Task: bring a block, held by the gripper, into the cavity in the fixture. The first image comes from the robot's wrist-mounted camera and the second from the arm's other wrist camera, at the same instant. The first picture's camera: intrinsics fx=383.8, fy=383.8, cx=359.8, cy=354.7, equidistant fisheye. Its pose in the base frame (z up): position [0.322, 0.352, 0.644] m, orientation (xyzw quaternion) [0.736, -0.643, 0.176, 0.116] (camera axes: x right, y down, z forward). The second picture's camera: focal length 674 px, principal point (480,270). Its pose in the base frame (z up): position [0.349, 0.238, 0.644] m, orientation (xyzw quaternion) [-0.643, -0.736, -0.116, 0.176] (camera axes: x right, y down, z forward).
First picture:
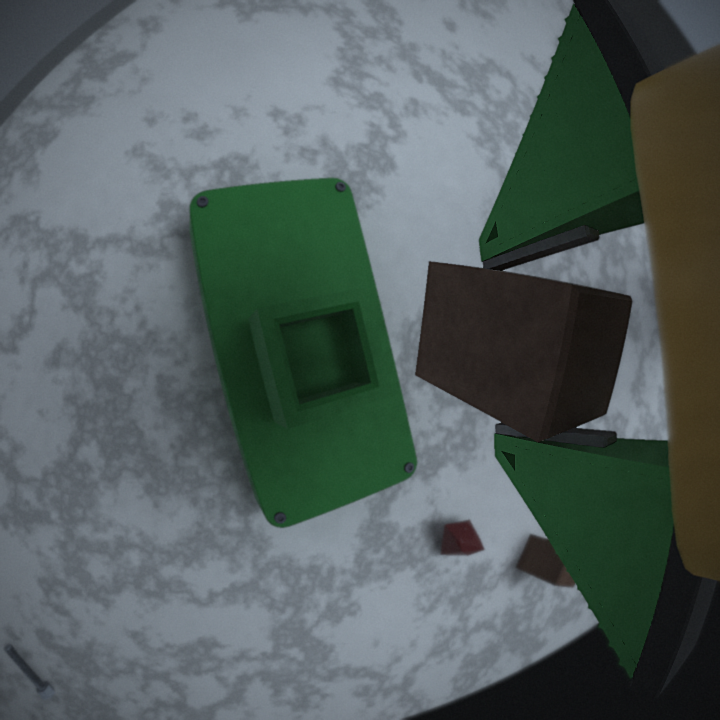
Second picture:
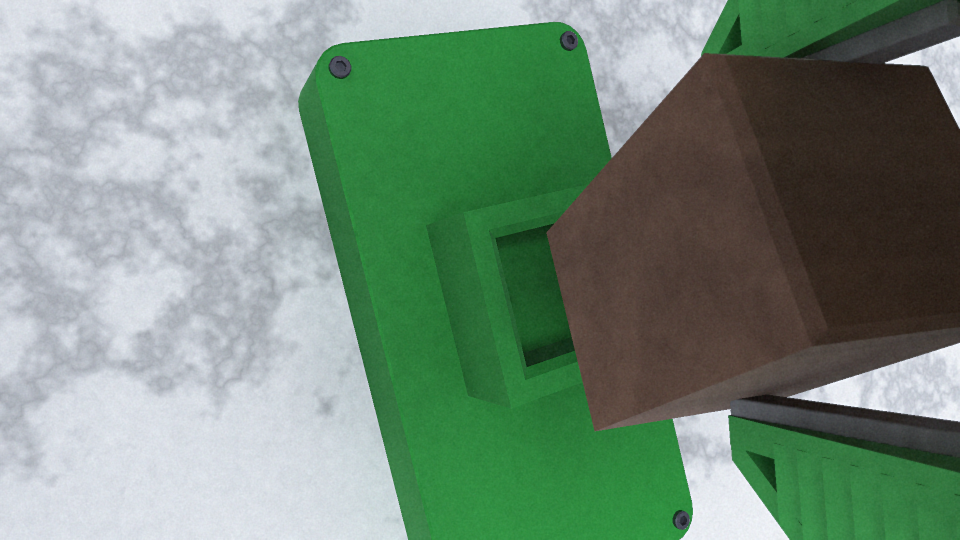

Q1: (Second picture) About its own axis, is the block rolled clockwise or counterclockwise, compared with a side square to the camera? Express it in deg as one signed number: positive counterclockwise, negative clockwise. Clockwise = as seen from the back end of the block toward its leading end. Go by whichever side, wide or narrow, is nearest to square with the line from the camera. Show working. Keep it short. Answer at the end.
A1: Across its leading end, its midline runs from (630,238) to (679,410)
Square to the camera, that would run from (604,244) to (706,399)
So it's rolled about 21° clockwise
Answer: -21
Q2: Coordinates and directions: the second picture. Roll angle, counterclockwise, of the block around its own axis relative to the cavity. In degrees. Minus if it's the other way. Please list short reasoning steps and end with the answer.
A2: Across its leading end, its midline runs from (630,238) to (679,410)
Matched to the cavity, that would run from (616,240) to (694,405)
So it's rolled about 11° clockwise
Answer: -11
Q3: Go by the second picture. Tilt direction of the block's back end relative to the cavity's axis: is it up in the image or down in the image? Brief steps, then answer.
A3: Leading end at (653,320)
30 mm back along its center line: (821,217)
If it were straight, that would be at (865,323)
The difference has a component of 107.9 px up in the image
At about 10.88 px/mm, that's 107.9 / 10.88 = 9.9 mm
Its back end leans asin(9.9 / 30) = 19° that way, so its leading end points down in the image
Answer: up
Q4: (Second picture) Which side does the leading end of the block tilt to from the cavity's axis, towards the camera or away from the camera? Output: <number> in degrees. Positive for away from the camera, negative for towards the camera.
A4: 5
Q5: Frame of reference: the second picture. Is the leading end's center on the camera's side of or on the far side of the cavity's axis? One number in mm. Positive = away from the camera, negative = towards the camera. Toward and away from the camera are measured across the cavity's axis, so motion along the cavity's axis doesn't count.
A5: -17.1
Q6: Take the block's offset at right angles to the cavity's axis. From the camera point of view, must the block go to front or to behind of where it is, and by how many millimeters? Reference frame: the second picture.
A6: To behind, 17.1 mm
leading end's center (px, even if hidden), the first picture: (461,318)
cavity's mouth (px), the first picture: (328,354)
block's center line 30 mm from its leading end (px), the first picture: (565,352)
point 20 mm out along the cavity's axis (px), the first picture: (352,350)
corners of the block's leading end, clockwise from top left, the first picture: (428,265), (499,273), (486,362), (416,369)
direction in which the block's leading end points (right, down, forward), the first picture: [-0.48, -0.28, 0.84]
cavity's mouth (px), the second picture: (571,286)
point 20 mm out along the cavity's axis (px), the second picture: (630,282)
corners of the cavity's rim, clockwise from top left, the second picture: (499,237), (608,210), (637,331), (531,368)
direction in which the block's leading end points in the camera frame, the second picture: [-0.29, 0.38, 0.88]
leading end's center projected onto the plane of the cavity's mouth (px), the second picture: (497,317)
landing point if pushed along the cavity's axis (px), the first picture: (374,337)
